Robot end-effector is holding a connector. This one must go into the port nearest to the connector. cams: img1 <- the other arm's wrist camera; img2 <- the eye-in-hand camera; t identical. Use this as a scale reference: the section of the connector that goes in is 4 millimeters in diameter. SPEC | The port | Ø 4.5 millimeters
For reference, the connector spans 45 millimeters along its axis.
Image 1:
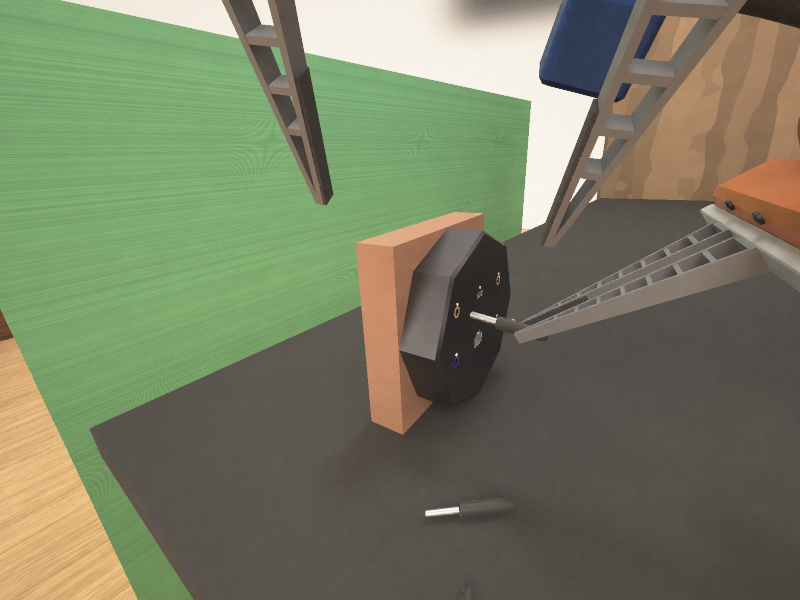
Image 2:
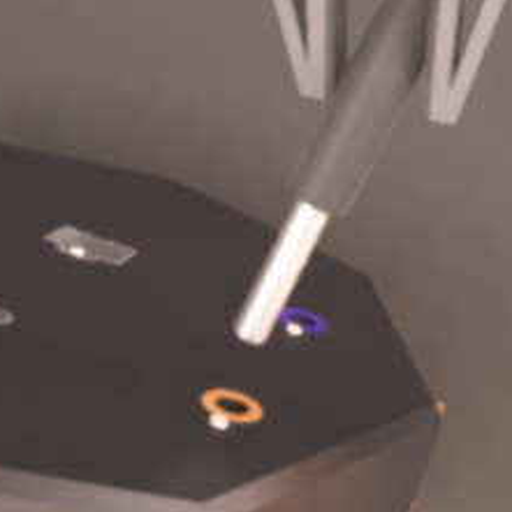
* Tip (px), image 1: [471, 314]
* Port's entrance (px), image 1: [456, 312]
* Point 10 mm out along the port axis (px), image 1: [472, 315]
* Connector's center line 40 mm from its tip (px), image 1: [536, 334]
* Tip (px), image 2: [247, 336]
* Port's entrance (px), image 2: [232, 406]
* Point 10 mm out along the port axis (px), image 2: [253, 329]
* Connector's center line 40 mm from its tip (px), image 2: [411, 15]
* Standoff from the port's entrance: 9.0 mm
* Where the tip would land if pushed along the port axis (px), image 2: [228, 406]
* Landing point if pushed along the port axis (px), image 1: [457, 311]

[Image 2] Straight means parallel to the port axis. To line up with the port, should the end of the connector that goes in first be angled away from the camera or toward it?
toward

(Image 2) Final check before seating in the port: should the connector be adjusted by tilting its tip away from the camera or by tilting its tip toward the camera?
It should be adjusted by tilting its tip 2° toward the camera.

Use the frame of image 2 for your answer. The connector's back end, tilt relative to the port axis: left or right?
Right

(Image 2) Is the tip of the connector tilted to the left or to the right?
The tip is tilted to the left.

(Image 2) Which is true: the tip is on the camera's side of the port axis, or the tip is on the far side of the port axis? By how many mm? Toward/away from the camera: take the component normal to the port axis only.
Camera's side, 0.2 mm

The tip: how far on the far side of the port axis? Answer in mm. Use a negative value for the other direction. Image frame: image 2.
-0.2

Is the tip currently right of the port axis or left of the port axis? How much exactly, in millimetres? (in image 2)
Left, 0.4 mm
